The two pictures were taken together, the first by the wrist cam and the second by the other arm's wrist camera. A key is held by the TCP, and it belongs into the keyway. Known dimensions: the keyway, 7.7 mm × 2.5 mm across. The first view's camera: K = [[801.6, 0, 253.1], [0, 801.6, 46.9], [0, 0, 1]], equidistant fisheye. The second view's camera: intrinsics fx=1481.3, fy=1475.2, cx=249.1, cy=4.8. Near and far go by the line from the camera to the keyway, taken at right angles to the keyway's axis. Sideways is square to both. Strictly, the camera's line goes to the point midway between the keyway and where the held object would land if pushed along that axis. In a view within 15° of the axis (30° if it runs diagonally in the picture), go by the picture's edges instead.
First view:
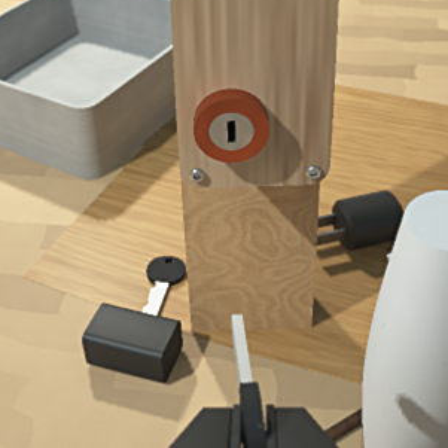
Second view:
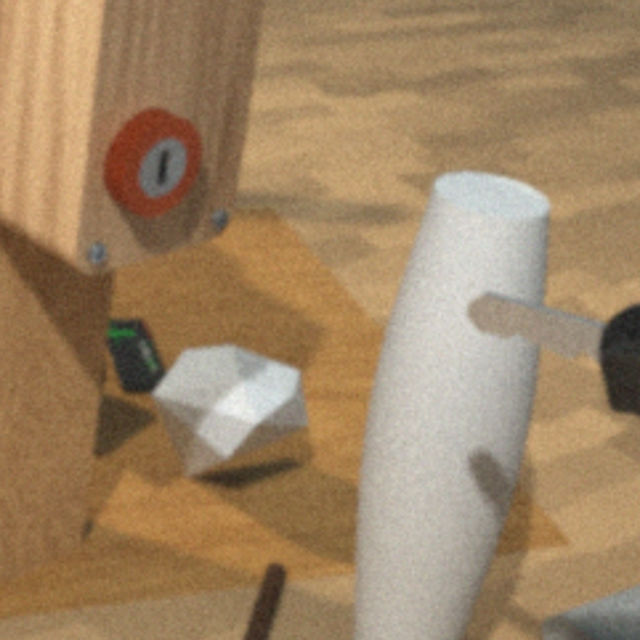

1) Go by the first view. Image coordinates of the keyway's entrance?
(231, 131)

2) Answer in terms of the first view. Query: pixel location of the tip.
(236, 320)

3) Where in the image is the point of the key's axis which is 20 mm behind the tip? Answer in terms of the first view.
(244, 380)

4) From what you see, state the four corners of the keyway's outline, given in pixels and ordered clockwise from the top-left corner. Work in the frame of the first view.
(227, 120), (235, 120), (235, 142), (227, 142)

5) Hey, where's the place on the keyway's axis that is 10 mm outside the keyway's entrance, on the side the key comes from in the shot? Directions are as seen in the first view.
(232, 150)

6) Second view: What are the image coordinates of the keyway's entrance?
(163, 167)

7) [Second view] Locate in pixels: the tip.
(470, 308)

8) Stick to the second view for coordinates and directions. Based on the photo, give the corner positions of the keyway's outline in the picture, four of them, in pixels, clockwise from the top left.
(160, 151), (169, 149), (165, 183), (156, 185)

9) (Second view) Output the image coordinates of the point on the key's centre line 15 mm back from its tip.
(545, 330)

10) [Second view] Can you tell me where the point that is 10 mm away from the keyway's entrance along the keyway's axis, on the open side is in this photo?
(195, 184)

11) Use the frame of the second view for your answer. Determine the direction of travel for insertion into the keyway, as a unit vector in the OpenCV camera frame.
[-0.71, -0.28, 0.65]

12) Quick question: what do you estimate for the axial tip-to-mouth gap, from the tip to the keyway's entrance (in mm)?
81.1 mm

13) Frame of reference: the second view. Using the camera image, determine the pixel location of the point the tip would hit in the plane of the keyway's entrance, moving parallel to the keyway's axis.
(163, 151)

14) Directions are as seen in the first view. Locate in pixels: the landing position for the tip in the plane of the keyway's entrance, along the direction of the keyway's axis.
(229, 121)

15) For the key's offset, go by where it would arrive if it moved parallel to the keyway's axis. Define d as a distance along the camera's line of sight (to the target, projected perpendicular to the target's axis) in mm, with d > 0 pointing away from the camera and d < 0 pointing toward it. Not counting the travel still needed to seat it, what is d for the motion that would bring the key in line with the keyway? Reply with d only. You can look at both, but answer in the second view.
2.3

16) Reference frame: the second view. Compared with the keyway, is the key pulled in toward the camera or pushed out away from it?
Pulled in

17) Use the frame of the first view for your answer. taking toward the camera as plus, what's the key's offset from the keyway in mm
+3.8 mm

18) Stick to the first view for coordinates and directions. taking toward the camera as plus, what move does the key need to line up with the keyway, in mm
-3.8 mm
